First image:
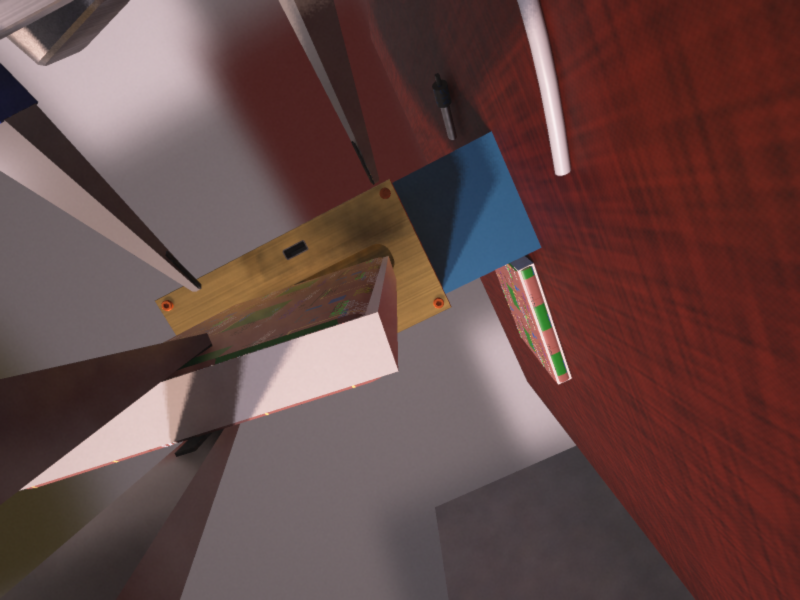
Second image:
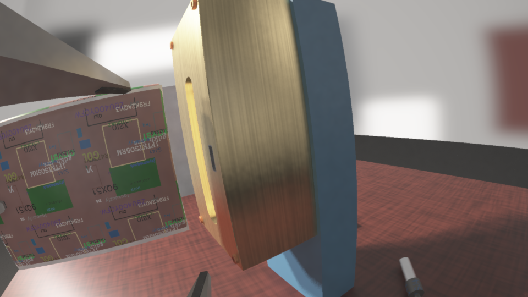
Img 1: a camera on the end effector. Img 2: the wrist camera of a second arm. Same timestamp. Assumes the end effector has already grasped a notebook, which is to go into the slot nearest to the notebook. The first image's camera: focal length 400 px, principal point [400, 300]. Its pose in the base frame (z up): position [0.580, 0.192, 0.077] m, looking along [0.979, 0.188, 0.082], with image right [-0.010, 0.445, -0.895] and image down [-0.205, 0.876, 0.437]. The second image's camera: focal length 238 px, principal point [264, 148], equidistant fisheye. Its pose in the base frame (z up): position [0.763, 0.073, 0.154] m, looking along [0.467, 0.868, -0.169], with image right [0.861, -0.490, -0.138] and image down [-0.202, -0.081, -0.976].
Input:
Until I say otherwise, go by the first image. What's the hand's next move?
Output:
Roll the notebook 8.2° anticlockwise, as seen from its rear end. Then push it straight in.
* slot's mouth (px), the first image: [317, 291]
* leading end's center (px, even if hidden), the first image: [310, 294]
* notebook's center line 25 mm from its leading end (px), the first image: [298, 305]
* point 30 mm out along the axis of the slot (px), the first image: [304, 301]
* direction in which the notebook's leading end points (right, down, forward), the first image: [-0.01, -0.19, 0.98]
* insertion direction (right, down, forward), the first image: [0.00, -0.18, 0.98]
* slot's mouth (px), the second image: [199, 153]
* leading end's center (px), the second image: [172, 160]
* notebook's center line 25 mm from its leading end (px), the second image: [129, 170]
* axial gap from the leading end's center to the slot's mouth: 16.6 mm
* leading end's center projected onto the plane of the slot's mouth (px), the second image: [199, 154]
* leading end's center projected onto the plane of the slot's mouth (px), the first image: [317, 289]
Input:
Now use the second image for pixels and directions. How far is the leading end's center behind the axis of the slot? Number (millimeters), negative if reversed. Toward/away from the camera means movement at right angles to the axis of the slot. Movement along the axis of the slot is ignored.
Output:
-0.8
